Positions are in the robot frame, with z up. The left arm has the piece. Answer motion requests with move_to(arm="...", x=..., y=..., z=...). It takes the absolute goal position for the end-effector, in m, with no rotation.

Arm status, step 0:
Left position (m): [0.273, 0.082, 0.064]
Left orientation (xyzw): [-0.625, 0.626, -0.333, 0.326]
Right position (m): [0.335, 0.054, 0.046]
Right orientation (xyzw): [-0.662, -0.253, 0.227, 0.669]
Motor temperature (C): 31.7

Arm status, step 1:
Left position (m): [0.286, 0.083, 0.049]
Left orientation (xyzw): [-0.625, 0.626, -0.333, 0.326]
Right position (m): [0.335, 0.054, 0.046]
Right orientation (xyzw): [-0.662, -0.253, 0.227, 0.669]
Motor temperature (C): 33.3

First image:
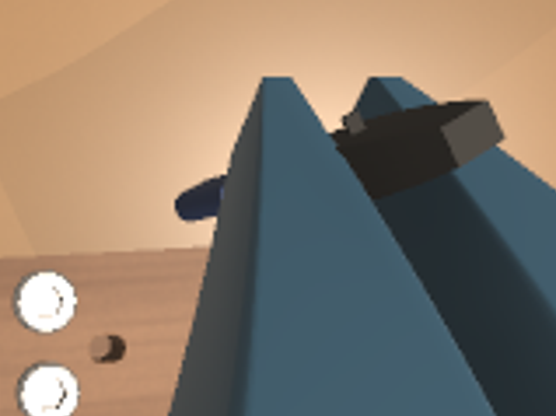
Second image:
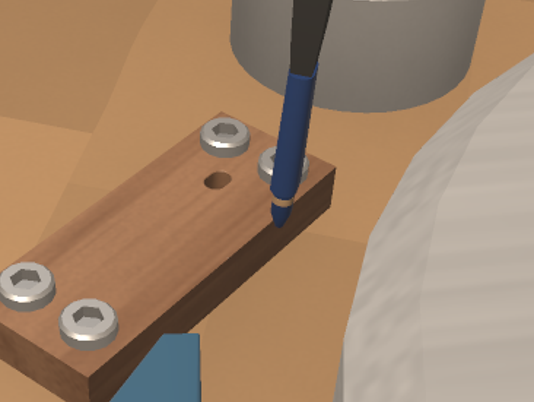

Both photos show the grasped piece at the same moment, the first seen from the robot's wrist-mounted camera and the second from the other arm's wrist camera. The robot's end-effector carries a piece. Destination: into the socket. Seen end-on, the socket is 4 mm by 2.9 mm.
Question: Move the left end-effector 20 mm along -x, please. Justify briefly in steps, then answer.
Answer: Now at [0.286, 0.083, 0.049]
Move by [-0.020, 0.000, 0.000]
x: 0.286 - 0.020 = 0.266
y: 0.083 + 0.000 = 0.083
z: 0.049 + 0.000 = 0.049
=> move_to(arm="left", x=0.266, y=0.083, z=0.049)
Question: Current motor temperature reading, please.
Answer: 33.3 C
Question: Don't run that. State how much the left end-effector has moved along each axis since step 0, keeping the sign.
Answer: [0.013, 0.001, -0.015]
